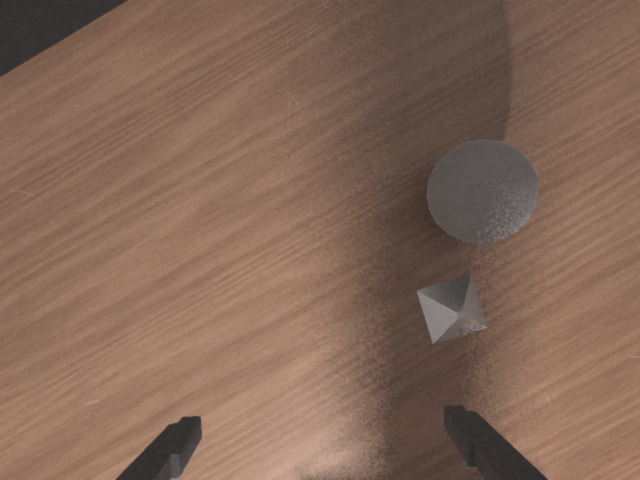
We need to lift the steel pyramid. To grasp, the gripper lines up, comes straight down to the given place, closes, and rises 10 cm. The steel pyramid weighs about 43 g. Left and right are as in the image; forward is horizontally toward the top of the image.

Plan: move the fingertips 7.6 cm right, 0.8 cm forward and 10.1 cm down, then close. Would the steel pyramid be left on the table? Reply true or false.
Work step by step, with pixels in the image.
Open fingertips: (393, 321) and (524, 315)
Their height above the table: 0.9 cm
Way in: clear.
The fingers overlap it by 0.5 cm from their tips.
They meet a corner or a slope.
That's too steep for friction to hold.
Answer: true
